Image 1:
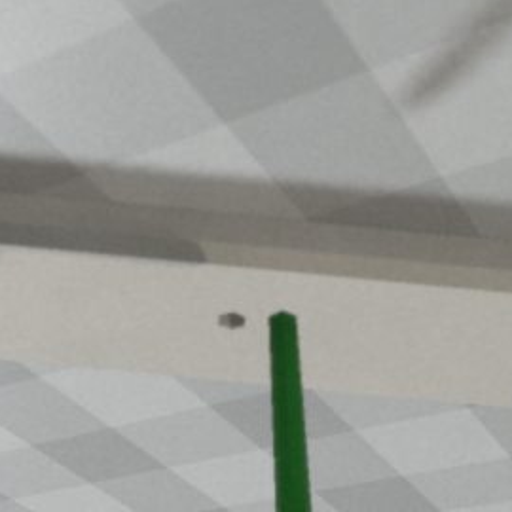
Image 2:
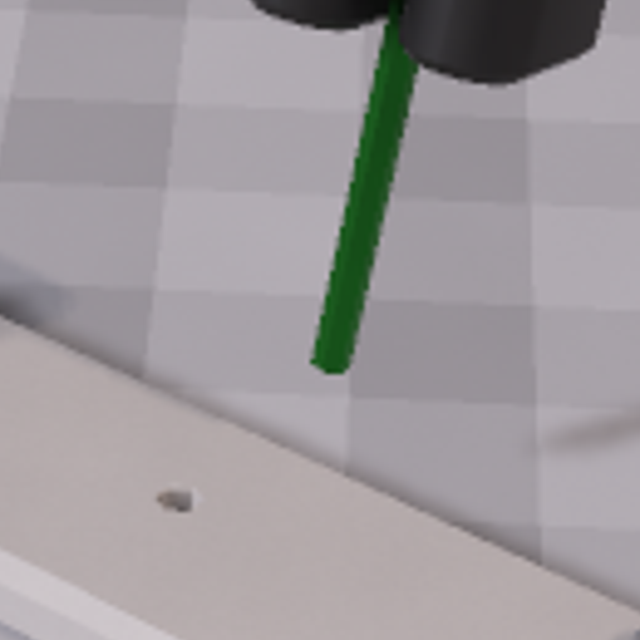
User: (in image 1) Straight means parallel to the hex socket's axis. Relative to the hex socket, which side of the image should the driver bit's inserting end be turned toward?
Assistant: Right
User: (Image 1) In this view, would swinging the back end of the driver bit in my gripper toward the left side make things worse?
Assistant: No
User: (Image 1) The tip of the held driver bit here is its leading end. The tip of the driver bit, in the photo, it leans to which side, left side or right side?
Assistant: left
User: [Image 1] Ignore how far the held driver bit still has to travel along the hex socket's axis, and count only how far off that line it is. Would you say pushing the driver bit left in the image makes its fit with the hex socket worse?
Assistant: No
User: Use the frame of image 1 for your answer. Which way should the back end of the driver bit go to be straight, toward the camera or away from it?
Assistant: Away from the camera, by 15°.
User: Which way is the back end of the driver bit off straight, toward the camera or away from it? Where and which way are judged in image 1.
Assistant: Toward the camera, by 15°.
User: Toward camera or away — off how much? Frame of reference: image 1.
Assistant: 14.3 mm toward the camera.
